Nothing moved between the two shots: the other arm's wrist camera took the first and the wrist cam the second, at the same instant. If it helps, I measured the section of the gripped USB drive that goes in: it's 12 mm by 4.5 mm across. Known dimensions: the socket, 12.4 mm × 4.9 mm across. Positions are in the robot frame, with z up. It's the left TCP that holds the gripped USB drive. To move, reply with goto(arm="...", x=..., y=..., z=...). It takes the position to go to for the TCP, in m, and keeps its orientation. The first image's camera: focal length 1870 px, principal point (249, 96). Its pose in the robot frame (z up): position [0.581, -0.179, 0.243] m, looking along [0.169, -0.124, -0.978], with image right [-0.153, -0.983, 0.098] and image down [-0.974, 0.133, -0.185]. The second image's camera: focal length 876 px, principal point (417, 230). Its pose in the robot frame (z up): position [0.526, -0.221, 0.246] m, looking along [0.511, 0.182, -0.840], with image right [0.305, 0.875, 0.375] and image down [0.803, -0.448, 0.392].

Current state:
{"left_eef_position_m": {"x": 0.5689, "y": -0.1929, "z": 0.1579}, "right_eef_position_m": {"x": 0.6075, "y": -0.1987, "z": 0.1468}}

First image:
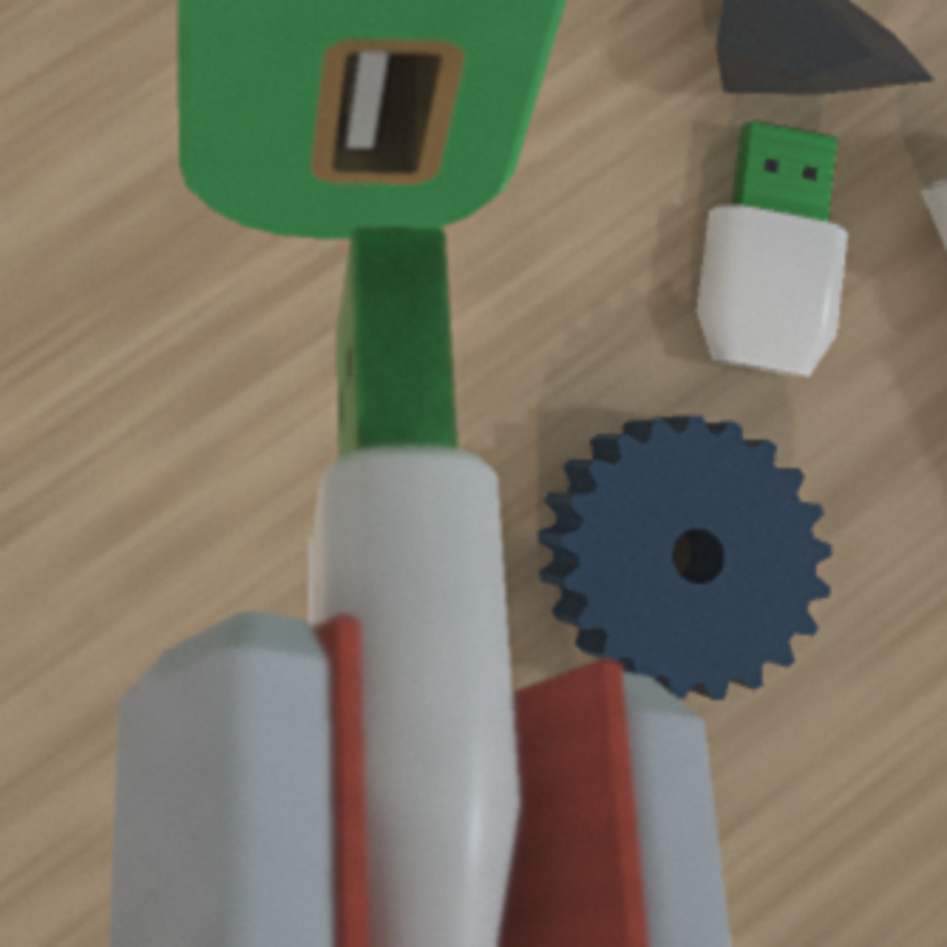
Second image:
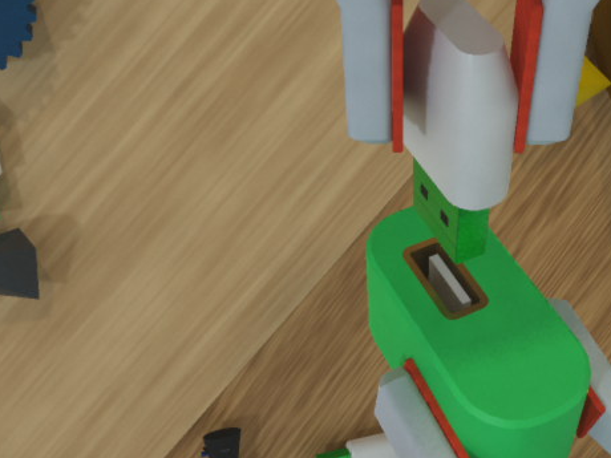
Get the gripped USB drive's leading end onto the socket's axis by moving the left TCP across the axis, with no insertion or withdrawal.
goto(arm="left", x=0.5689, y=-0.1930, z=0.1579)
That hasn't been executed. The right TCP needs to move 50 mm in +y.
goto(arm="right", x=0.6075, y=-0.1487, z=0.1468)
